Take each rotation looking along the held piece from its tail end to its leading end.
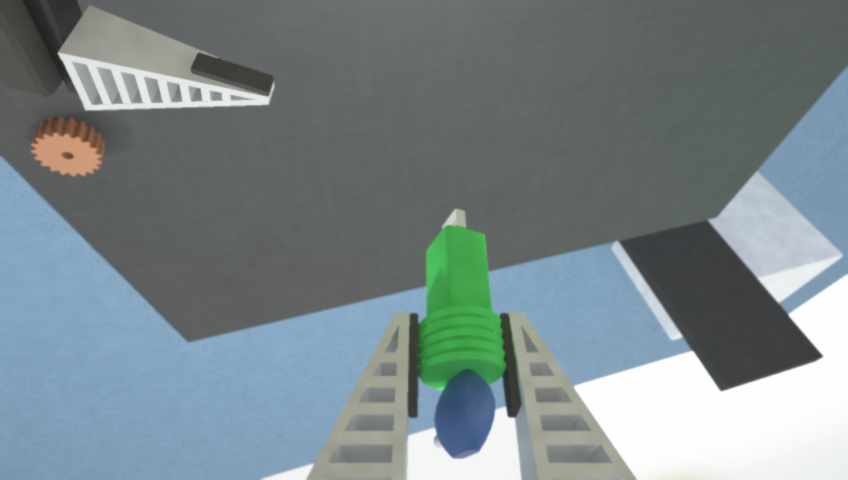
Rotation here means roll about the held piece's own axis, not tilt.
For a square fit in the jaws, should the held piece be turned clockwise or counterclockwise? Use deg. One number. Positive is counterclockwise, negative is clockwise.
23.1
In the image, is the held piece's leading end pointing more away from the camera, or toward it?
Away
